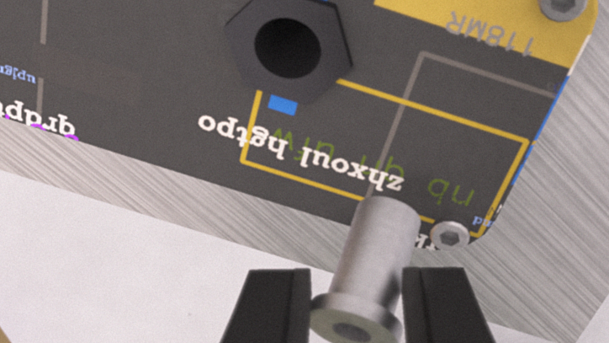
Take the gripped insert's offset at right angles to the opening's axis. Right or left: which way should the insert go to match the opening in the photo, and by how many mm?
Left, 18.3 mm
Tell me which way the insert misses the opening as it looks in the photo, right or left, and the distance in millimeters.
Right, 18.3 millimeters
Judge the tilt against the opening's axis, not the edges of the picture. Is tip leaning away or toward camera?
toward
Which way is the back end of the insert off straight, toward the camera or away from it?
Away from the camera, by 21°.
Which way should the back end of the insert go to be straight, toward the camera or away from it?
Toward the camera, by 21°.
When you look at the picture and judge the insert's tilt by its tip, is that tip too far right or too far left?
The tip is too far right.
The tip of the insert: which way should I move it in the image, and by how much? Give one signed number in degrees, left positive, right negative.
4°
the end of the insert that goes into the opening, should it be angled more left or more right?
left
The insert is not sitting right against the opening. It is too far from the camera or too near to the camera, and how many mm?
Too far from the camera, by 12.7 mm.
